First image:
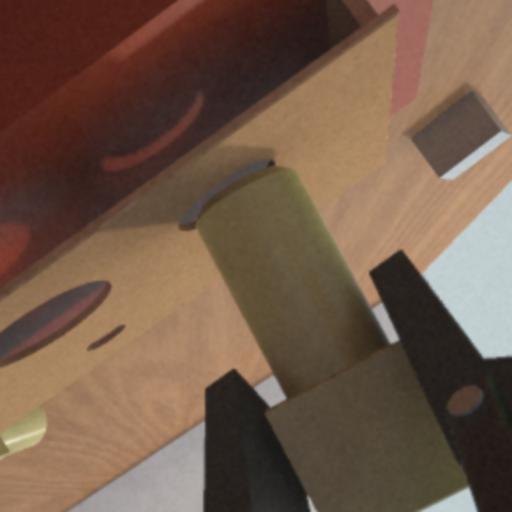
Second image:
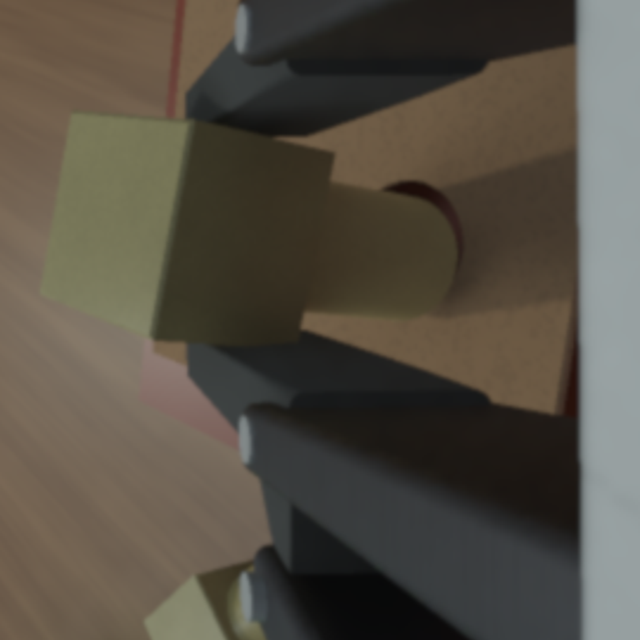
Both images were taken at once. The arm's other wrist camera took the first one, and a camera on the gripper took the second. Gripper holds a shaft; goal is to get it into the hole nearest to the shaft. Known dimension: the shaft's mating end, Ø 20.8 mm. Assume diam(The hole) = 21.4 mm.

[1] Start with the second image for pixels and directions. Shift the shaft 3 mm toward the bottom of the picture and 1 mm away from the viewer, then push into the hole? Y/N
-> No. That move goes the wrong way. Swing the shaft's back end 6.5° toward the bottom of the picture, pivoting on its leading end. Shift the shaft 3 mm toward the top of the picture and 1 mm away from the viewer. Then slide it straight in.
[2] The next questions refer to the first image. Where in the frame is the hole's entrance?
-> (227, 196)
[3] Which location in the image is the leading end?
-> (241, 190)
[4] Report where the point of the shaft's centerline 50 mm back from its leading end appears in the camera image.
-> (373, 437)
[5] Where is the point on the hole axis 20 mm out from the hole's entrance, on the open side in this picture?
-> (288, 285)
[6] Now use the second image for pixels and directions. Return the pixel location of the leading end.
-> (408, 259)
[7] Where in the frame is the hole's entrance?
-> (406, 242)
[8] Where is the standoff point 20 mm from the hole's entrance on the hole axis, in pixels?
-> (325, 243)
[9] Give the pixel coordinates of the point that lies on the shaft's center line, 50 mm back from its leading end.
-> (181, 226)
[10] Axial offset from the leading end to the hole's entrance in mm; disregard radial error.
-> 1 mm
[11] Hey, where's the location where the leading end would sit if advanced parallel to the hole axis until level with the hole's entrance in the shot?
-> (412, 259)
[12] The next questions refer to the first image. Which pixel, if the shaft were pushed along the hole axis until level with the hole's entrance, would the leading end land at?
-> (237, 185)
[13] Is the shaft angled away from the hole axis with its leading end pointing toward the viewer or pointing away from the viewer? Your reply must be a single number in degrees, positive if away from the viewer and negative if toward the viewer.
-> -1.0
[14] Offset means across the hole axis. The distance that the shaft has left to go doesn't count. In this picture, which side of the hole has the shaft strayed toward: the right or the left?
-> It has strayed toward the right.
